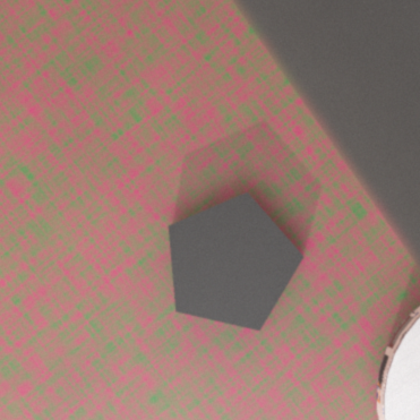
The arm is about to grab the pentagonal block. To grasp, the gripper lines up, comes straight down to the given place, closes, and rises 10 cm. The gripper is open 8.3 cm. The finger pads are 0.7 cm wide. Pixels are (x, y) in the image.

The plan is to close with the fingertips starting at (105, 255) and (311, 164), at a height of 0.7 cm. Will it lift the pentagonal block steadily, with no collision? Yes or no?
Yes
